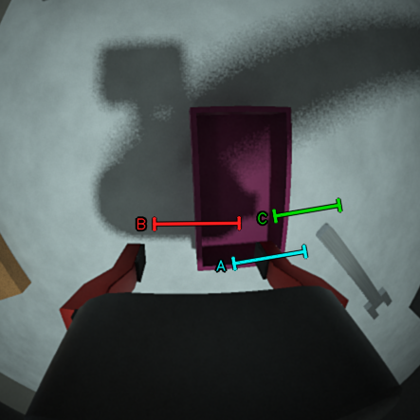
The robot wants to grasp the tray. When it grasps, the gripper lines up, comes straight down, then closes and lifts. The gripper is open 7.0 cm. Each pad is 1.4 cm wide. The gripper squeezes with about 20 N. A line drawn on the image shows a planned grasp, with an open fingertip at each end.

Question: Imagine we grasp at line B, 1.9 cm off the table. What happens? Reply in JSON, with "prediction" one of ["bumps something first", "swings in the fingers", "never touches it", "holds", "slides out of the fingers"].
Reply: {"prediction": "holds"}
